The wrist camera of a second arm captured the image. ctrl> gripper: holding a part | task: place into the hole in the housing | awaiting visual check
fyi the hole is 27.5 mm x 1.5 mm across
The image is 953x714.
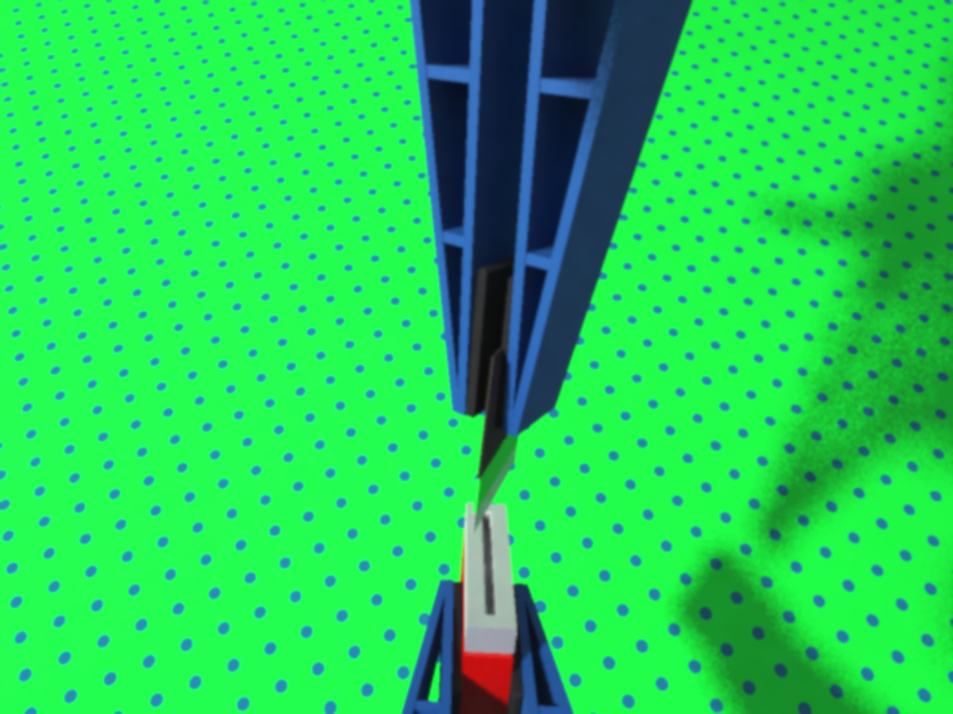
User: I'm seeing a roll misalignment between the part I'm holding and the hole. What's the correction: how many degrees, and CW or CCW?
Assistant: 18° CCW
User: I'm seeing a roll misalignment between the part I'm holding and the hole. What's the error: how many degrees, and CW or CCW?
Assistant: 18° CW
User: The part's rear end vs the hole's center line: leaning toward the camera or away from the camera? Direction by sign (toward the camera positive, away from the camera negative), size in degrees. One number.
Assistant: -2
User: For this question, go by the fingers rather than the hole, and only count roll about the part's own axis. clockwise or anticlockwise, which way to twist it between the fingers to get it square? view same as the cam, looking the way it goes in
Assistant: clockwise
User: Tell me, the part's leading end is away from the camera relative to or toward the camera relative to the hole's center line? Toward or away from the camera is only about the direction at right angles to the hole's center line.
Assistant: away
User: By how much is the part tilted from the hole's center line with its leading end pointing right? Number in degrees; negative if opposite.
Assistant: -2
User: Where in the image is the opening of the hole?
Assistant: (488, 557)
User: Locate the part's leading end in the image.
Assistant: (494, 493)
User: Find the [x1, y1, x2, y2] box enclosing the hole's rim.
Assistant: [482, 512, 495, 613]
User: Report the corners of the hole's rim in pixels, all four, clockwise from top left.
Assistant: (482, 512), (490, 512), (495, 613), (486, 613)
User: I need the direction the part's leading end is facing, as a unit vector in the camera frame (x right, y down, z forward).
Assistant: [-0.11, 0.93, 0.35]
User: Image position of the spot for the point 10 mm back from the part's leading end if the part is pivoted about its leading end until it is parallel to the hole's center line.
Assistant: (499, 443)
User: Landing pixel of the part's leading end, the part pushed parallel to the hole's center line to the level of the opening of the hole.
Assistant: (489, 545)
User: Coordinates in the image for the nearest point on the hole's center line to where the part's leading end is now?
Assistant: (494, 505)
